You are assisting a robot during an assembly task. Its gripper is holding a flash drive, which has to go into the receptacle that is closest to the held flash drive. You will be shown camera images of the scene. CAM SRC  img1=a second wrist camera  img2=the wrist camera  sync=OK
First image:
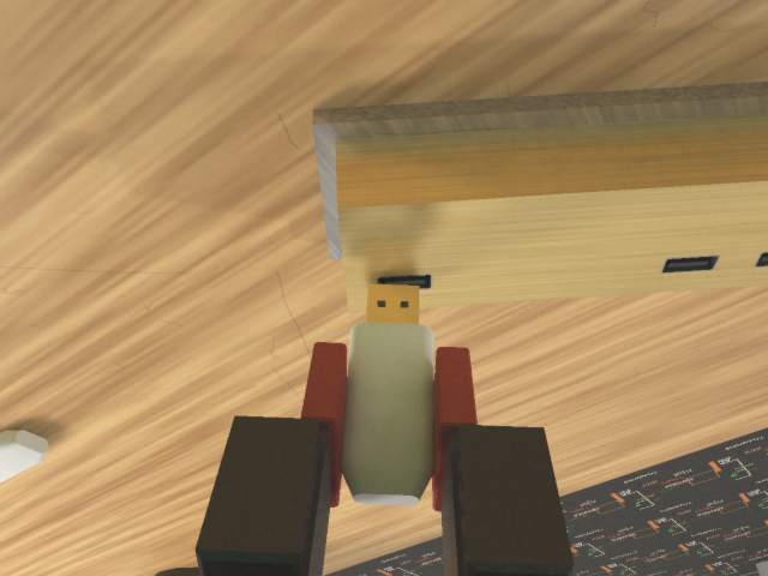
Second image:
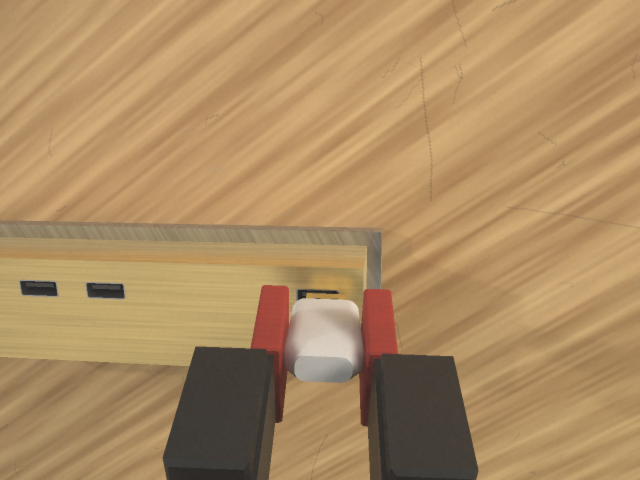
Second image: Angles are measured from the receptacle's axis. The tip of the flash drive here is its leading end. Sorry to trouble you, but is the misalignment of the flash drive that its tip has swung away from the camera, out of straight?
Yes
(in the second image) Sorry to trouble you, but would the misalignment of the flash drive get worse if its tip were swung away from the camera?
Yes
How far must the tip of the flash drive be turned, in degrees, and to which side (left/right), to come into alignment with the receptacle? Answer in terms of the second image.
4 degrees, right
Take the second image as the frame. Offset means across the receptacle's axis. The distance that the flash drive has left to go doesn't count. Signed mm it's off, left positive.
-3 mm
